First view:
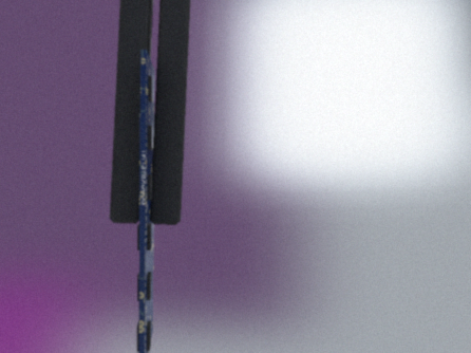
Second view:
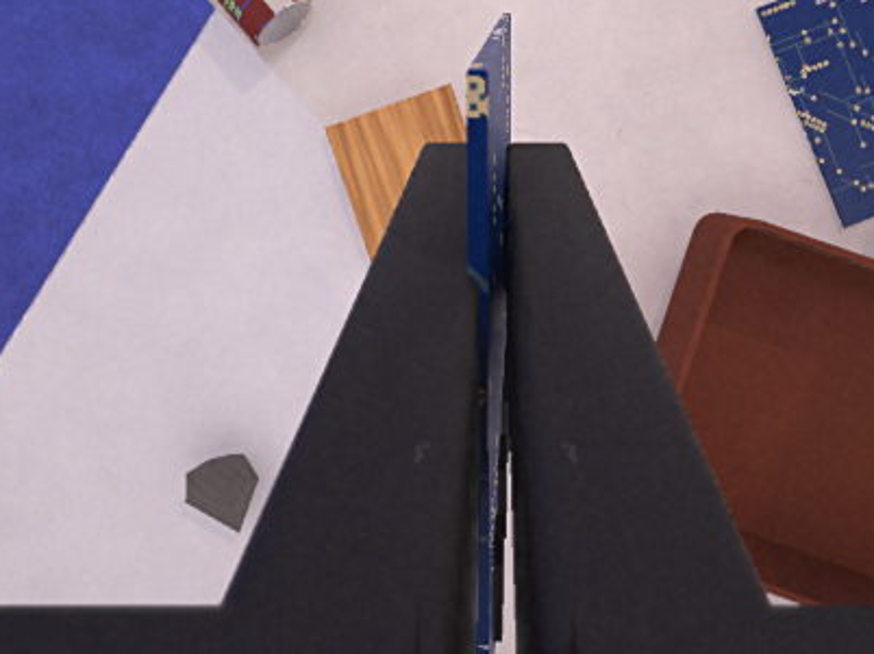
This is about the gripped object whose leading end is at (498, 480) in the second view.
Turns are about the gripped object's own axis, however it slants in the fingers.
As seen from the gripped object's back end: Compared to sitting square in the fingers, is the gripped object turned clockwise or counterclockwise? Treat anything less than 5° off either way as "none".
none

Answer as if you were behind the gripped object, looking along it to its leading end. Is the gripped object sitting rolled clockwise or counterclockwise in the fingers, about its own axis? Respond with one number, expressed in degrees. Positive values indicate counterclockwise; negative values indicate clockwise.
-2.3
